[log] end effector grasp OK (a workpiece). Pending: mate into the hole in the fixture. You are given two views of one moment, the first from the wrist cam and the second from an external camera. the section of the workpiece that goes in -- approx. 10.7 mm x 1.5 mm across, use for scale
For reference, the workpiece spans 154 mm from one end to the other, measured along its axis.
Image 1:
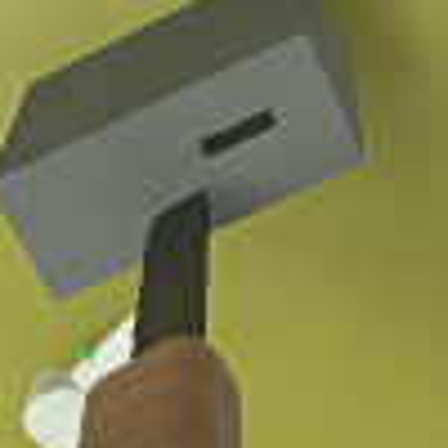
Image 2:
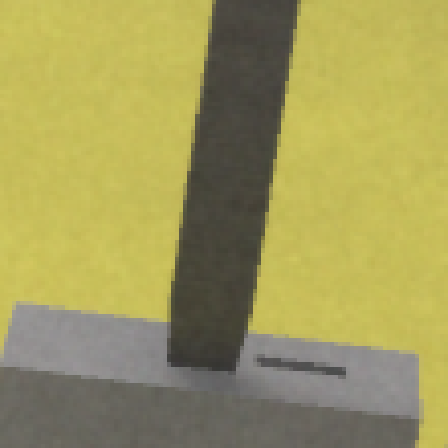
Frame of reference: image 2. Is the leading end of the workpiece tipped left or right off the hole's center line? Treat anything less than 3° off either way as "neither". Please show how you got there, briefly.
Leading end at (201, 367)
30 mm back along its center line: (234, 150)
If it were straight, that would be at (229, 150)
The difference has a component of 4.7 px right
At about 7.92 px/mm, that's 4.7 / 7.92 = 0.6 mm
Its back end leans asin(0.6 / 30) = 1° that way, so its leading end points left
=> neither
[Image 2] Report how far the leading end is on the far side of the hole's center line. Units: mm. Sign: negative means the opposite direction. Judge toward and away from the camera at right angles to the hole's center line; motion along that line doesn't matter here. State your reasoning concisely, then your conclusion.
Image 2: leading end at (201, 367), hole at (300, 366)
Image 1: leading end at (180, 204), hole at (237, 133)
Let g be the gap along the axis, d the offset away from image 2's camera, and s the offset to the right in image 2
s ≈ -12.7 mm
In image 2 it looks -2.0 mm out along the axis: 0.93 g + 0.38 d + 0.01 s = -2.0
In image 1 it looks 11.2 mm out along the axis: 0.3 g - 0.84 d - 0.45 s = 11.2
Solving: g = 0.6 mm, d = -6.3 mm
=> -6.3
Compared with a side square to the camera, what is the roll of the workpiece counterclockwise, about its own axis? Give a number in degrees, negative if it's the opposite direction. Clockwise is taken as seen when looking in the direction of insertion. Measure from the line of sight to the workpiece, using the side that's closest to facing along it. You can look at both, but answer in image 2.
7
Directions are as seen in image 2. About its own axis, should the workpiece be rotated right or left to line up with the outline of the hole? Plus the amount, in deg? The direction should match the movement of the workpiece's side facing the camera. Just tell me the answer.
Left, 6°
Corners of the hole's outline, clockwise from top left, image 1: (197, 142), (269, 108), (277, 125), (206, 159)
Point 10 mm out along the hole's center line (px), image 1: (236, 154)
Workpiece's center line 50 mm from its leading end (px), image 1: (168, 331)
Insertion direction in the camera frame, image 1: [0.05, -0.51, 0.86]
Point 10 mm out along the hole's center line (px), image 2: (309, 295)
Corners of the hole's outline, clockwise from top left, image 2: (254, 355), (346, 367), (346, 376), (253, 364)
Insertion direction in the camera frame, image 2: [-0.10, 0.93, 0.36]
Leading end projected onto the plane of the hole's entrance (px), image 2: (200, 371)
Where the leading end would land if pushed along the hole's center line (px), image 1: (180, 202)
